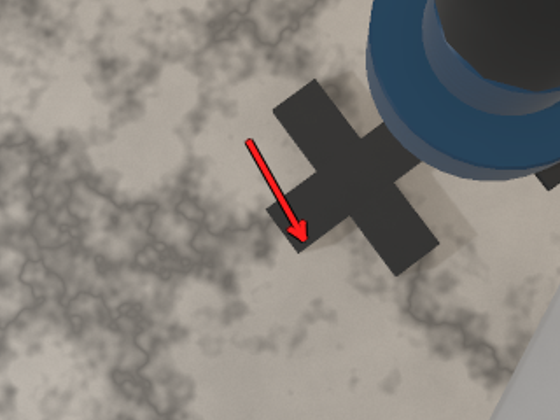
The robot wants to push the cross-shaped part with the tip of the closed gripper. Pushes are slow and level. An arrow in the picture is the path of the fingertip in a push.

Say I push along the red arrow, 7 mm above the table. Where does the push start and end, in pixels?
From [249, 142] to [303, 238]

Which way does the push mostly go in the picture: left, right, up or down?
down

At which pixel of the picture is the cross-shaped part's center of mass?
[355, 177]

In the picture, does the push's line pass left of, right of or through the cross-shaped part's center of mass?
Left of it

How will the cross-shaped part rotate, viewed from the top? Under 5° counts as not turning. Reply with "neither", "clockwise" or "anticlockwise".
anticlockwise
